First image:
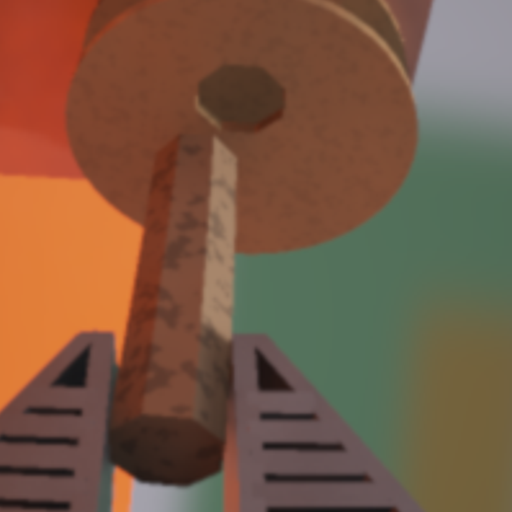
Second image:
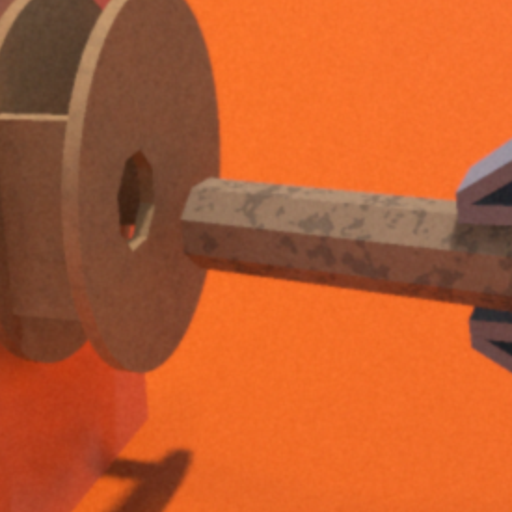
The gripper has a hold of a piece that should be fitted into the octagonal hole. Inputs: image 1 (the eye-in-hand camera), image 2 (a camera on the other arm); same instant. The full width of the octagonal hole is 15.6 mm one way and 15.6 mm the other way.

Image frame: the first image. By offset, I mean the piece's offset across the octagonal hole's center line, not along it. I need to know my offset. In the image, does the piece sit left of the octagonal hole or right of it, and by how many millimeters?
Left of it, 7.1 mm
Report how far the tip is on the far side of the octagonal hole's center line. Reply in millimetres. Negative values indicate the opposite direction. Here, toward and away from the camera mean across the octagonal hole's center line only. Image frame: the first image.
10.9
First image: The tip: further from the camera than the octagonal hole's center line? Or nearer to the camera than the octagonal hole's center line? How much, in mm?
10.9 mm further
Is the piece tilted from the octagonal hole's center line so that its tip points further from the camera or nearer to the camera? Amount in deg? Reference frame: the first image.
12° further
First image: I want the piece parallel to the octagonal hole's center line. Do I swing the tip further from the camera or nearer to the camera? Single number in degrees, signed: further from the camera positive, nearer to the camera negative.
-12
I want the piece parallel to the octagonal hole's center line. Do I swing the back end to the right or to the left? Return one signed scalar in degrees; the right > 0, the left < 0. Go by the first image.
-1
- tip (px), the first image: (195, 169)
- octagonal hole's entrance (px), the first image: (240, 99)
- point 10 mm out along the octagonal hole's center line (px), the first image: (238, 137)
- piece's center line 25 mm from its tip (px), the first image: (187, 256)
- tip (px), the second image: (204, 223)
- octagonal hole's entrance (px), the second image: (136, 199)
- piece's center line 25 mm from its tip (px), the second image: (337, 238)
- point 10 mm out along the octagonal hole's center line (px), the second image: (193, 202)
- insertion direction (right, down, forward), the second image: [-0.91, -0.05, 0.42]
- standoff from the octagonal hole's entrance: 7.7 mm
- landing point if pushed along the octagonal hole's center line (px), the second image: (162, 220)
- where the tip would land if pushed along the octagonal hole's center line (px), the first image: (198, 140)
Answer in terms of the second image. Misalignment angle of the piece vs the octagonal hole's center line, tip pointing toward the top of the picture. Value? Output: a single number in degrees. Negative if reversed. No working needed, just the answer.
3
